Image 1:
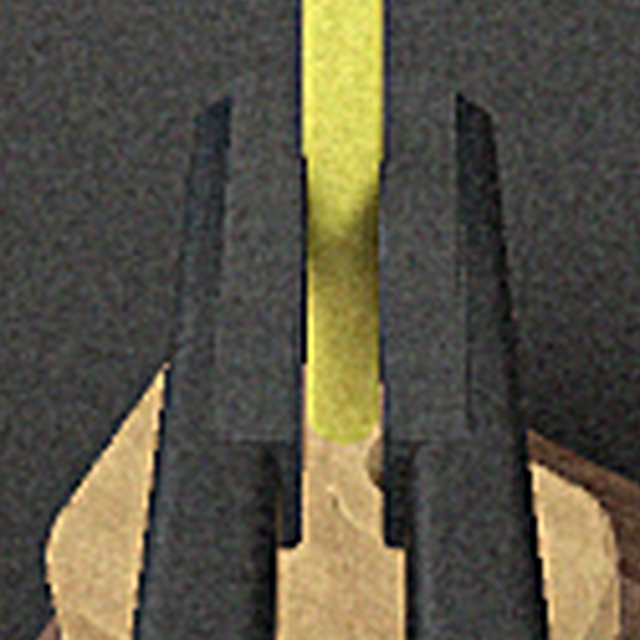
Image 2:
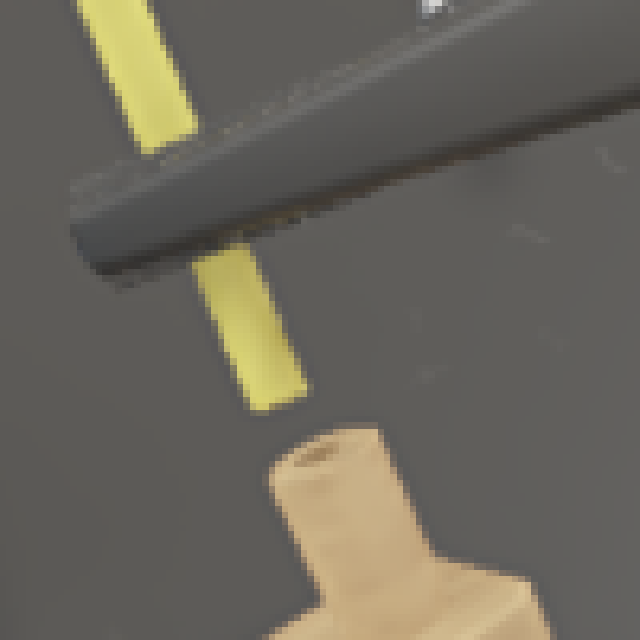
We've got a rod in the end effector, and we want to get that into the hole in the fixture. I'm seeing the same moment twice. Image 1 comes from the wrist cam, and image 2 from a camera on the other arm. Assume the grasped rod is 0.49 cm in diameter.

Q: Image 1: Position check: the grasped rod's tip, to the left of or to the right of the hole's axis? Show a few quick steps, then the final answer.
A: Tip at x=343, y=414, hole at x=404, y=461
Gap along the axis ≈ 6.7 mm
Pushed straight in, it lands at x=353, y=481
Its miss has a component of 52.9 px to the left
Scale that way ≈ 14.31 px/mm
Offset = 52.9 / 14.31 = 3.7 mm
So: Left
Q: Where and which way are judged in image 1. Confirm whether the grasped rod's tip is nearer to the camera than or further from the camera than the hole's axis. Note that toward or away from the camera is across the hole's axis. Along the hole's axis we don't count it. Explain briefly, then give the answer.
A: Image 1: tip at x=343, y=414, hole at x=404, y=461
Image 2: tip at x=281, y=400, hole at x=321, y=453
Let g be the gap along the axis, d the offset away from image 1's camera, and s the offset to the right in image 1
s ≈ -3.7 mm
In image 1 it looks 3.3 mm out along the axis: 0.58 g + 0.82 d + 0.01 s = 3.3
In image 2 it looks 5.6 mm out along the axis: 0.97 g + 0.13 d + 0.22 s = 5.6
Solving: g = 6.7 mm, d = -0.7 mm
So: Nearer
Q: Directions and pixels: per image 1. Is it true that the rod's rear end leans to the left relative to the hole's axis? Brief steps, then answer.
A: Tip at x=343, y=414
30 mm back along its center line: x=343, y=70
If it were straight, that would be at x=297, y=87
The difference has a component of 47.9 px to the right
At about 15.71 px/mm, that's 47.9 / 15.71 = 3.0 mm
Its rear end leans asin(3.0 / 30) = 6° that way, so its tip points to the left
So: No
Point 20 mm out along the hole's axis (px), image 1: x=377, y=256
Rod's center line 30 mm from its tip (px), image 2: x=140, y=70
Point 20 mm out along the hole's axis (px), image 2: x=228, y=248
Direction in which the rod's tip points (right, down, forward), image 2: [0.39, 0.90, 0.21]
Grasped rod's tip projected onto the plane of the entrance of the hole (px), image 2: x=312, y=468
